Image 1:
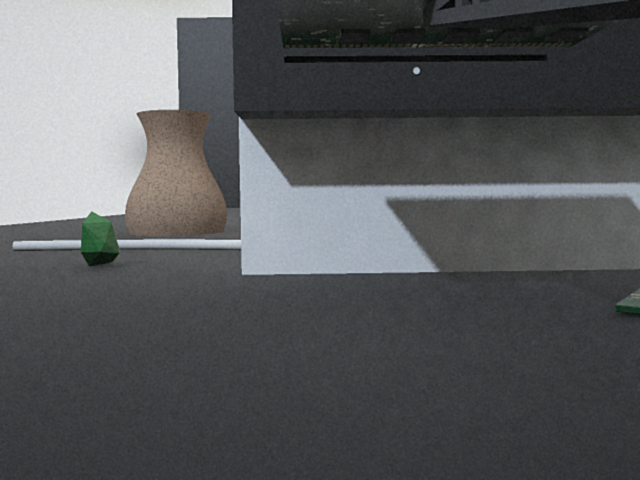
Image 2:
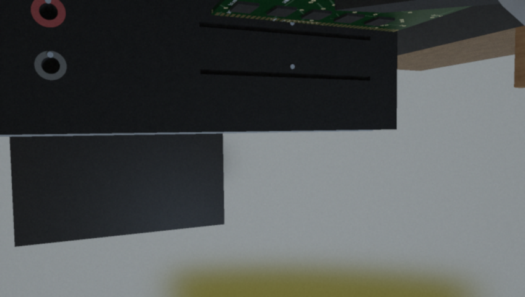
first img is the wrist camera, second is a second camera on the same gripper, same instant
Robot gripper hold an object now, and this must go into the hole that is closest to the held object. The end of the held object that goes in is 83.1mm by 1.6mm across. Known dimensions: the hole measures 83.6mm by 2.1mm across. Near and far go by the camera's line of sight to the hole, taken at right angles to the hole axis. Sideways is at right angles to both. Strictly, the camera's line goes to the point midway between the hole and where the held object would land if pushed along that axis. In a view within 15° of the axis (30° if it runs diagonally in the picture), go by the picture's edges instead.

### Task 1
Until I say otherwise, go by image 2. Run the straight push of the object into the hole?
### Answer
Yes. It's lined up and straight, so push it straight in.

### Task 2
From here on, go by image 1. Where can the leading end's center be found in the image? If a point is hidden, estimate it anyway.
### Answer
(428, 44)

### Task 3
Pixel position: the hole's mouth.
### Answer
(416, 58)

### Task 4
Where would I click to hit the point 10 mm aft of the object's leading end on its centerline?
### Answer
(435, 35)

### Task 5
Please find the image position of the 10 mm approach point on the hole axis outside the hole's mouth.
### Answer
(422, 51)

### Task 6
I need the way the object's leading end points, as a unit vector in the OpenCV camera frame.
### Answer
[-0.02, -0.06, 1.00]

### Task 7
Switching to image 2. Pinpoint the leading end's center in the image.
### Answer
(310, 22)

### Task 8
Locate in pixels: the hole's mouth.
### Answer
(291, 31)

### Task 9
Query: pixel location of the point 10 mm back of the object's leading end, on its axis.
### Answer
(323, 15)

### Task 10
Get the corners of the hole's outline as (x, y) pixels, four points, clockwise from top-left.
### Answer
(202, 21), (367, 35), (367, 40), (202, 27)

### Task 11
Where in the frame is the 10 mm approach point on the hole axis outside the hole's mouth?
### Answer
(302, 26)

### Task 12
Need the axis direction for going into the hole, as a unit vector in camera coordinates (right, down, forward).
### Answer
[-0.37, -0.05, 0.93]

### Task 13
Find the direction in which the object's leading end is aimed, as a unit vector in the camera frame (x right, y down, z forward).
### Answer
[-0.37, -0.05, 0.93]

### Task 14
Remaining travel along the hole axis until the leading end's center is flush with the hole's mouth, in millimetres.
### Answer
17.6 mm

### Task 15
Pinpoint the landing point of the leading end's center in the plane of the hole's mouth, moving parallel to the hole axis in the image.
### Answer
(291, 31)

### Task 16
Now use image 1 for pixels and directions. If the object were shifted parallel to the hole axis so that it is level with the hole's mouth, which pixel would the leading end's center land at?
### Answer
(417, 58)
